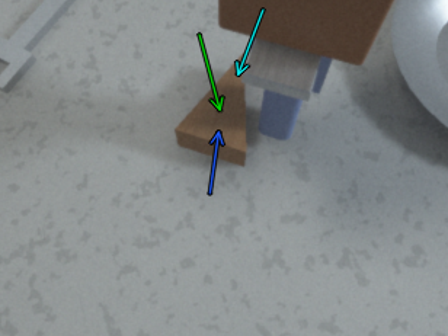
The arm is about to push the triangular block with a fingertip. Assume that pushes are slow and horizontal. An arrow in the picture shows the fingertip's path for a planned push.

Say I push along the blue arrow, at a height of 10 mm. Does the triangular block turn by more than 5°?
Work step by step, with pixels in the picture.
The push goes from (209, 193) to (218, 132).
In the picture, it goes mostly up.
The center of mass is at (222, 118).
The push's line passes through the center of mass.
Pushing up, through the center of mass, slides it with almost no turn.
Answer: No
